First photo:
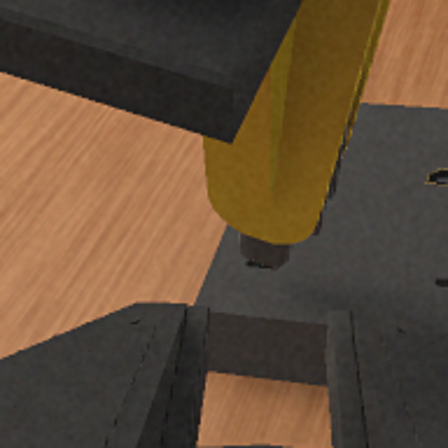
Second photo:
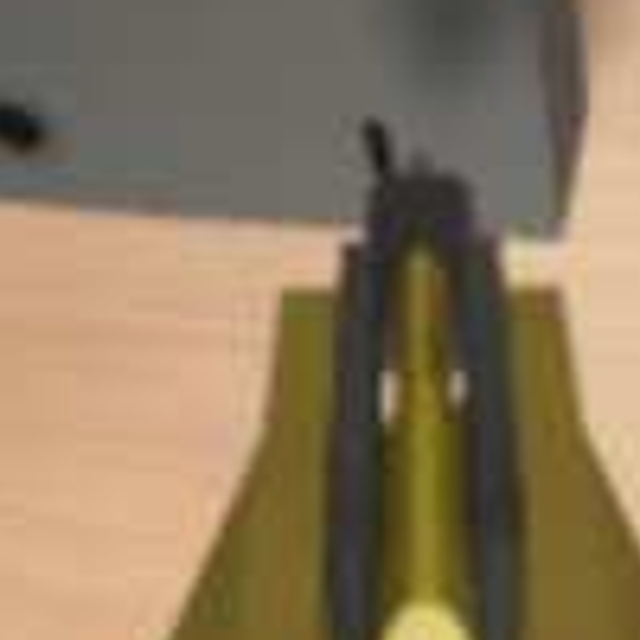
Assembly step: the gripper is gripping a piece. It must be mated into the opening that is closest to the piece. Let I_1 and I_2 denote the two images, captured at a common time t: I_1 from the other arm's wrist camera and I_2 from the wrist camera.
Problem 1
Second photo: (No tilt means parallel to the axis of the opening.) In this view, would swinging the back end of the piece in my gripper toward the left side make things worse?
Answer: No

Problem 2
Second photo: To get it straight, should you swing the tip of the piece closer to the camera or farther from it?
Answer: closer

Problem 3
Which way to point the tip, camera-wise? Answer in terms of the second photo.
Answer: Toward the camera.

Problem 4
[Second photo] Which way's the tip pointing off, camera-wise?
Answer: Away from the camera.

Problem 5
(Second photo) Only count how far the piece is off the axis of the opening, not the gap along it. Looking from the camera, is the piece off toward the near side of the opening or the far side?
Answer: Near side

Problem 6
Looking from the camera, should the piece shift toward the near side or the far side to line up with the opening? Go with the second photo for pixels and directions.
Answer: Far side

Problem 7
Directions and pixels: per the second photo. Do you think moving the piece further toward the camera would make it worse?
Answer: Yes

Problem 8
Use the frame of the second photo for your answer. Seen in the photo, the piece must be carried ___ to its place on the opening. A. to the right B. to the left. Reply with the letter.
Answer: B

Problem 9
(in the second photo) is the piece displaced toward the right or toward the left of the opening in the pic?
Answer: toward the right
